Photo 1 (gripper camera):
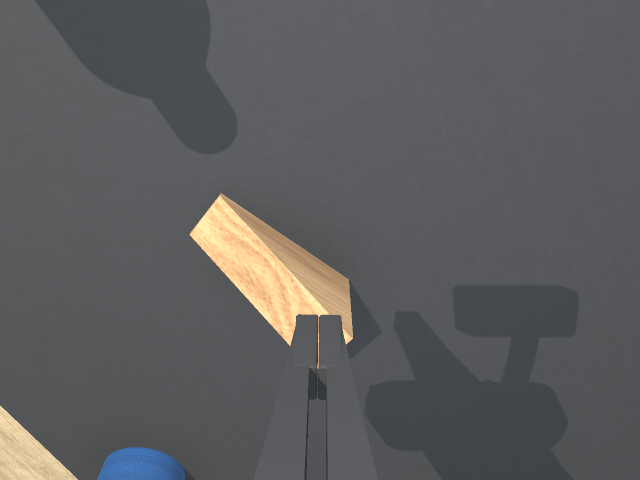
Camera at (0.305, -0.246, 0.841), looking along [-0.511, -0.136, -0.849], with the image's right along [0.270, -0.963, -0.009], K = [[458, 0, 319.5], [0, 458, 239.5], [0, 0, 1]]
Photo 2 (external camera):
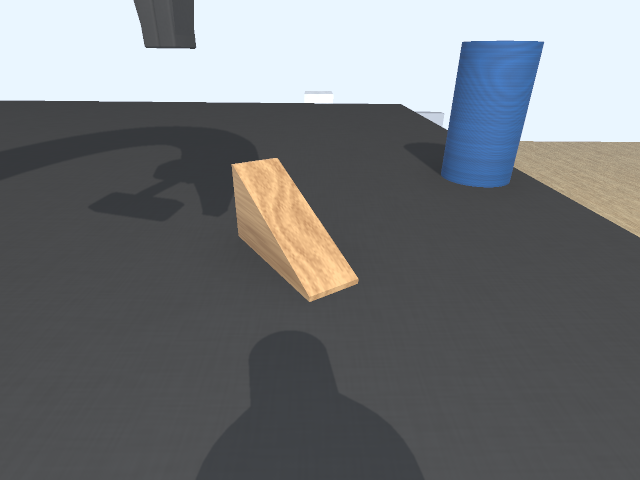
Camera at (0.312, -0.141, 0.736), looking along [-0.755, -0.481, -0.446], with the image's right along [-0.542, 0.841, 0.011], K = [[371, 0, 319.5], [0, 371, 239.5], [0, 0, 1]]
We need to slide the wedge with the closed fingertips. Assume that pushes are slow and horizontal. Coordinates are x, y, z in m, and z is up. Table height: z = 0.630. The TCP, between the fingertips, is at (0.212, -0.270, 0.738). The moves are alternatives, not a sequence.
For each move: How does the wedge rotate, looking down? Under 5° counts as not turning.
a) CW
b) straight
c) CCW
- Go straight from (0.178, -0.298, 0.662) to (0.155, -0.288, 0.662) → a
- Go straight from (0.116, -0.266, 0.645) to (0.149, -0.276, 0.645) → c
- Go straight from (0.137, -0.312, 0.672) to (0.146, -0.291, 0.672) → b
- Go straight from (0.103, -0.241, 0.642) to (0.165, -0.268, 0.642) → a
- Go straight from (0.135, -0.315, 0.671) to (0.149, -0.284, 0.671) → b
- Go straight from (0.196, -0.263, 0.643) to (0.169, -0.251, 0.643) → c
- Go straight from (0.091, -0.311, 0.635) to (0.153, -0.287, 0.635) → c
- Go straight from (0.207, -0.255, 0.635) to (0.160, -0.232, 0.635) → c
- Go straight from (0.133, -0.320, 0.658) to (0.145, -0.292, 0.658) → b
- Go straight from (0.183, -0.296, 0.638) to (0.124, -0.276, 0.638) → a
